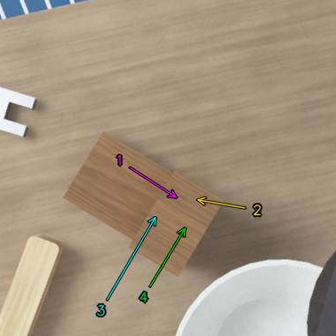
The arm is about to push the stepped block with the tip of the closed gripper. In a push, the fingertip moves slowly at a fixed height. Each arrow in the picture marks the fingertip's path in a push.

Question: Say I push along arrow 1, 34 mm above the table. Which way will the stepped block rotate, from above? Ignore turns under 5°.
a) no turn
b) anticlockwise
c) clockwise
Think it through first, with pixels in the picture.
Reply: The push goes from (129, 167) to (176, 197).
In the picture, it goes mostly right.
The center of mass is at (157, 210).
The push's line passes above the center of mass.
Pushing right, above the center of mass, turns it clockwise.
Answer: c
